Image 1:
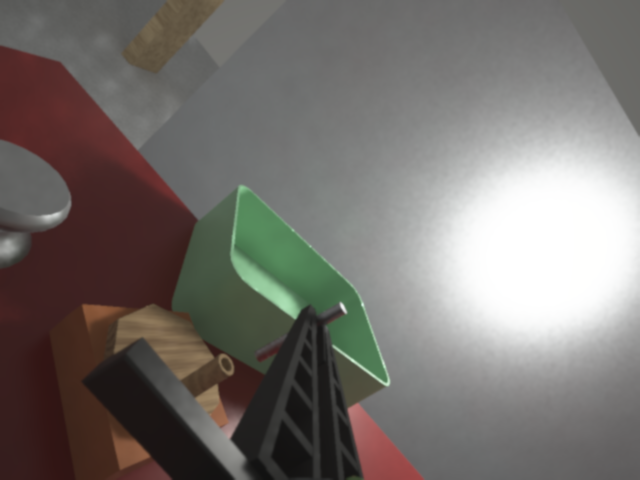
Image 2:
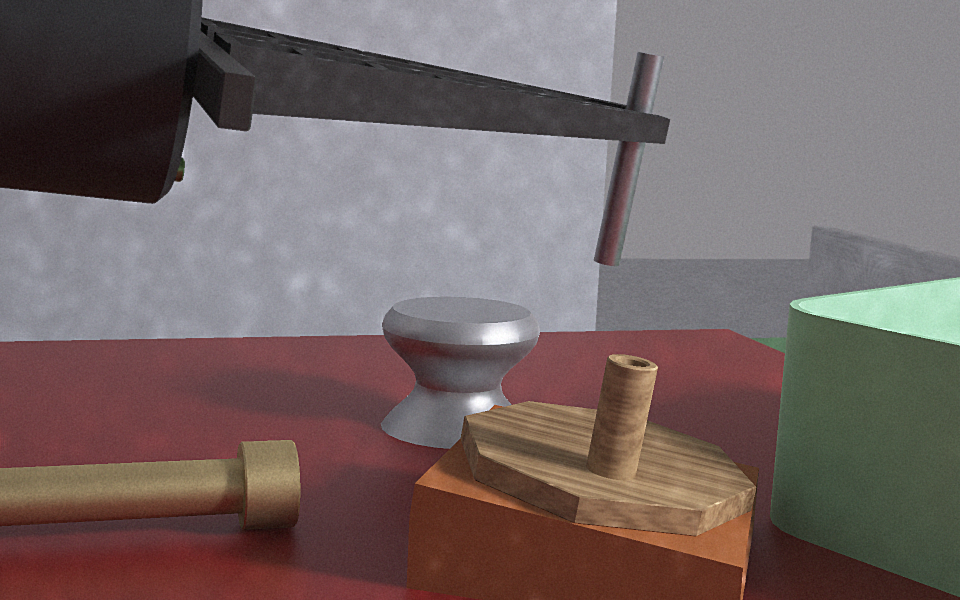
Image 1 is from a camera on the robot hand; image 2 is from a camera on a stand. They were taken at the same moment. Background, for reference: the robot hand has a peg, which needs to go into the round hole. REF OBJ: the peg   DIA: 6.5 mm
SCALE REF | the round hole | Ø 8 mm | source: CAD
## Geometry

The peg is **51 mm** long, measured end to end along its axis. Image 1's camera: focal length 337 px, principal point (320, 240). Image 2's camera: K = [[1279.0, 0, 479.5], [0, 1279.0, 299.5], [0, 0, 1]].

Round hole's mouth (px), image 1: (226, 364)
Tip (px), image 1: (258, 356)
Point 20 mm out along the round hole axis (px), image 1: (254, 346)
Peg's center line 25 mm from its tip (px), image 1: (298, 333)
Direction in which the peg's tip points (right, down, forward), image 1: [-0.85, 0.52, 0.13]
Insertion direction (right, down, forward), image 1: [-0.82, 0.55, 0.14]
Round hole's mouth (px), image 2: (632, 361)
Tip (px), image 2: (606, 262)
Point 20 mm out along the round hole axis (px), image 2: (647, 285)
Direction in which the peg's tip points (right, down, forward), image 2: [-0.18, 0.95, 0.25]
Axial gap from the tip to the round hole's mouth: 24.9 mm
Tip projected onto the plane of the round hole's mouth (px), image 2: (587, 358)
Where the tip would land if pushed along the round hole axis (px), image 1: (220, 380)

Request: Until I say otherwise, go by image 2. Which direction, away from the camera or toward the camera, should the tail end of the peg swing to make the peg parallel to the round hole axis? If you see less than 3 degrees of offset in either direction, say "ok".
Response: ok

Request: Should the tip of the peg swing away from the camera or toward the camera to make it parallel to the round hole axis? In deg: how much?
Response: 2 degrees toward

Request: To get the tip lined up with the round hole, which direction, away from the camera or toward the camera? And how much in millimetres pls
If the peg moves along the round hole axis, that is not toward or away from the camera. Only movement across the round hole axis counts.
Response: 6.8 mm away

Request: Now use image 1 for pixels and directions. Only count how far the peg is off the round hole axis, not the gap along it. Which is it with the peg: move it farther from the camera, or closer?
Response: Move it farther from the camera, 11.8 mm.

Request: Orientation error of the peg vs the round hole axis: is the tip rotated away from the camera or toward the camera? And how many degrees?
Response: 1 degree toward

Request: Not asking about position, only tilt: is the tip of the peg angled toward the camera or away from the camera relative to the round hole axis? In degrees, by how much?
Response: 1 degree toward
